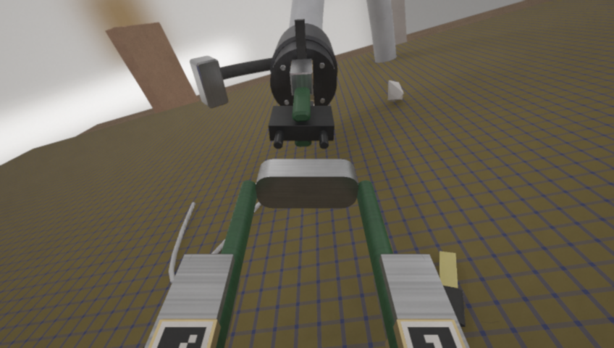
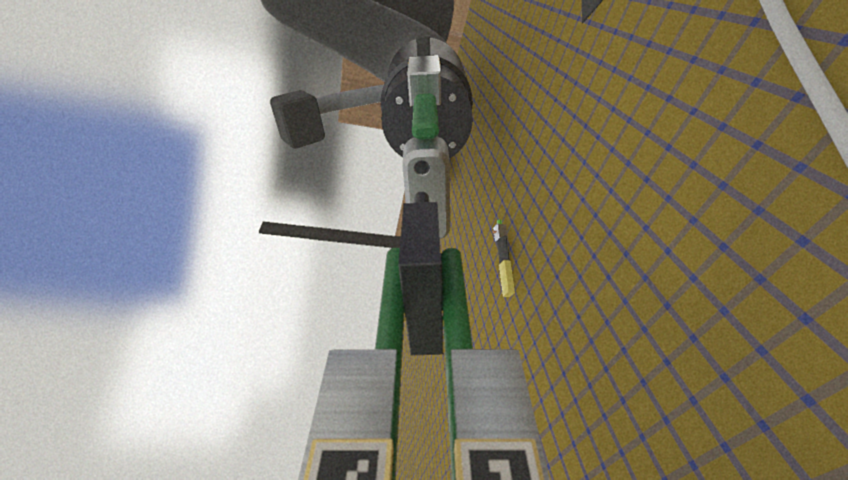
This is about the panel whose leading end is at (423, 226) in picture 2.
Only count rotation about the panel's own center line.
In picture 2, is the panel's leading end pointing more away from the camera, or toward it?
away

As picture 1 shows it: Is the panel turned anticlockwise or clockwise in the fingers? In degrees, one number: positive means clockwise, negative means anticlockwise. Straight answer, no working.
3

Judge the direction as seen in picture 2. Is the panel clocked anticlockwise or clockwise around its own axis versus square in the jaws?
anticlockwise
